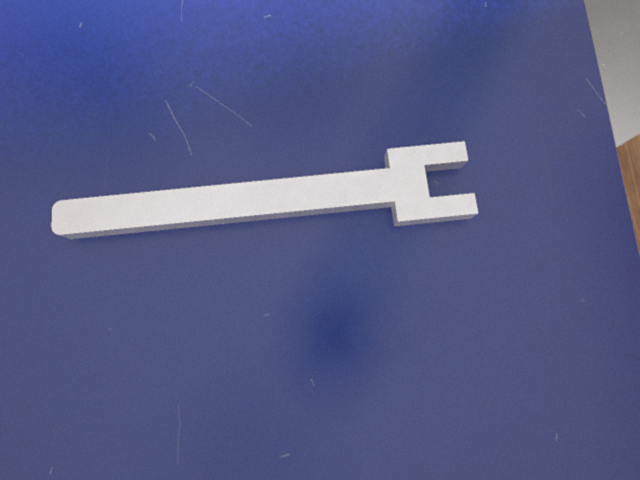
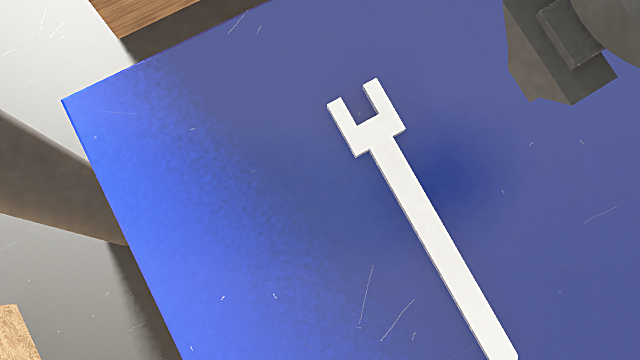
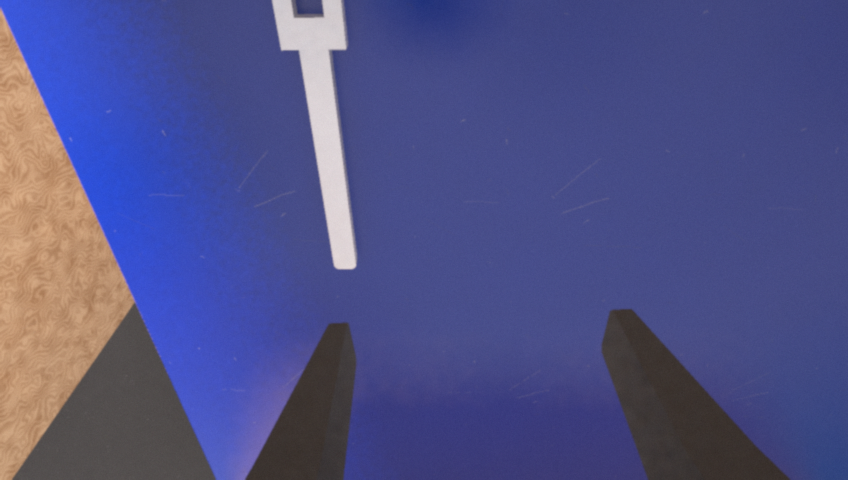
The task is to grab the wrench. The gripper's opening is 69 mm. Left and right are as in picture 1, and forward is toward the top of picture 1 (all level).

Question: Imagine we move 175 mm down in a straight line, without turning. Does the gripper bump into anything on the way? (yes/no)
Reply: no
